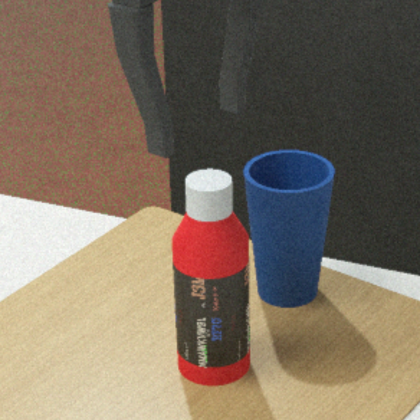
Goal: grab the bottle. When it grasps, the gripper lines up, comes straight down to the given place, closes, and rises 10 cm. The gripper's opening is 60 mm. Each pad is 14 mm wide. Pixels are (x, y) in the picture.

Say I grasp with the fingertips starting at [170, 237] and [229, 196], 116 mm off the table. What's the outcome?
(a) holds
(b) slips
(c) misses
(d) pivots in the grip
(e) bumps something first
a
